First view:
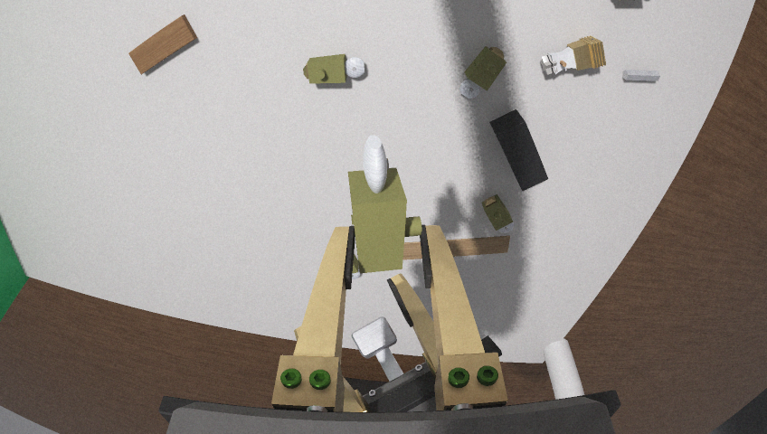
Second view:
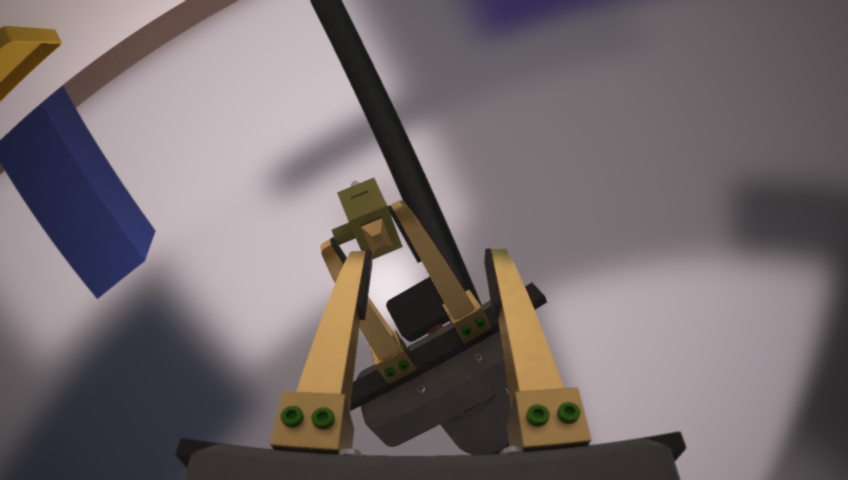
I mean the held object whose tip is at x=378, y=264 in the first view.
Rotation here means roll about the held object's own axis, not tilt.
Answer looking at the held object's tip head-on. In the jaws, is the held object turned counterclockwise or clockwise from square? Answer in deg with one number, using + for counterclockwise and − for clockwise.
-8
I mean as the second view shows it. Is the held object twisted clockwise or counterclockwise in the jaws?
Clockwise
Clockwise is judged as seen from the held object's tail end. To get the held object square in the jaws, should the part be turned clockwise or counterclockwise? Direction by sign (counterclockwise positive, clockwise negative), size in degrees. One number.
-8
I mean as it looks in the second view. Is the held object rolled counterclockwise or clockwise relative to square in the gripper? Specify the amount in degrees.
8° clockwise
